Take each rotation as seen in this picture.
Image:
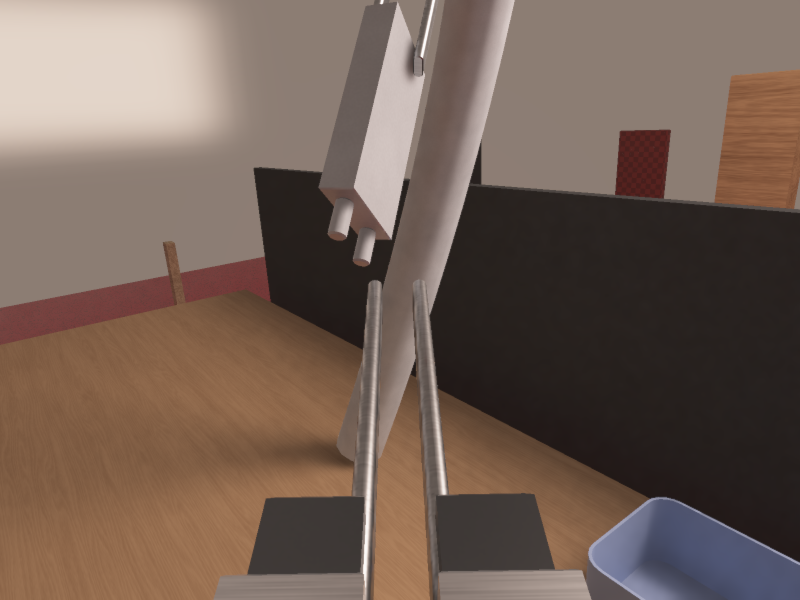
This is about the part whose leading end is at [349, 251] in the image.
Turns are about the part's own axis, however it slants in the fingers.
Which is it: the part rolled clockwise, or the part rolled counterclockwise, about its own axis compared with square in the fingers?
Counterclockwise
